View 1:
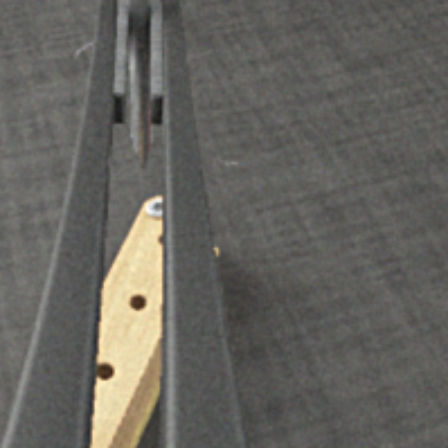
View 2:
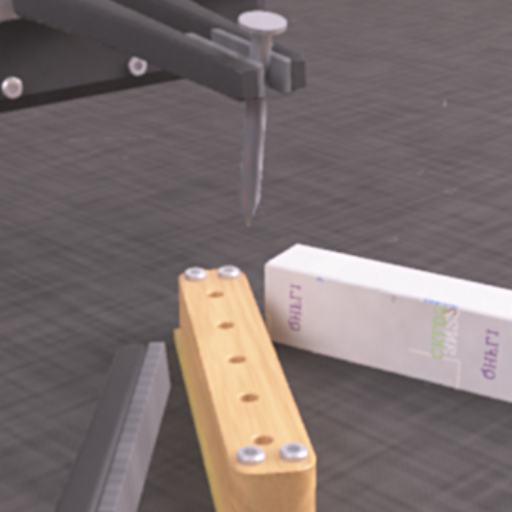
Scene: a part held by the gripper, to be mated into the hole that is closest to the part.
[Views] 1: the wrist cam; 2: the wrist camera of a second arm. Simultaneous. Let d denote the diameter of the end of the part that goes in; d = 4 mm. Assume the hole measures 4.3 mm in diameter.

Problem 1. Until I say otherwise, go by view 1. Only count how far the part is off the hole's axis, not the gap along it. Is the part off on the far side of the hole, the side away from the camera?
Yes

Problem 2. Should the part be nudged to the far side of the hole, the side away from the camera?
No

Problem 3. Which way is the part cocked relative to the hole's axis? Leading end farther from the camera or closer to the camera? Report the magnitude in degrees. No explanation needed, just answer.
closer, 10°

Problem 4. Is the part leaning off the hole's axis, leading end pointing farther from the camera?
no

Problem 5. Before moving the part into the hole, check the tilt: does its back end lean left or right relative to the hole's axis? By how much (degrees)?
right, 1°

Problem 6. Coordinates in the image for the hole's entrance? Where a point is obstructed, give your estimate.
[138, 302]

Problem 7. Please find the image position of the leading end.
[143, 167]

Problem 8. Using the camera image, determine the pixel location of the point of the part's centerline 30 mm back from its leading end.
[139, 32]

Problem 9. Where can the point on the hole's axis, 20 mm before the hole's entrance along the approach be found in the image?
[135, 249]

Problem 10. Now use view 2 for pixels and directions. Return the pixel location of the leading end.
[247, 225]

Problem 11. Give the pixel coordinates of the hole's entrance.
[248, 397]

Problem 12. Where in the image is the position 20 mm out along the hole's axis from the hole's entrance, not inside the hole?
[248, 314]

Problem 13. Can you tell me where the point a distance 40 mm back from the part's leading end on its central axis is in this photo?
[261, 33]

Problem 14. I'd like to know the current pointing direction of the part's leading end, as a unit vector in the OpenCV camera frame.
[-0.08, 0.77, 0.63]

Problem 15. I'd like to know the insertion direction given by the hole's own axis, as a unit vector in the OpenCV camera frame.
[-0.01, 0.86, 0.51]

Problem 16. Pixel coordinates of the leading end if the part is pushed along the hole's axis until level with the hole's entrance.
[248, 405]

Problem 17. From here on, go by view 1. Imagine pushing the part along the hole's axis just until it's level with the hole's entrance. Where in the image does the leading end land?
[147, 289]
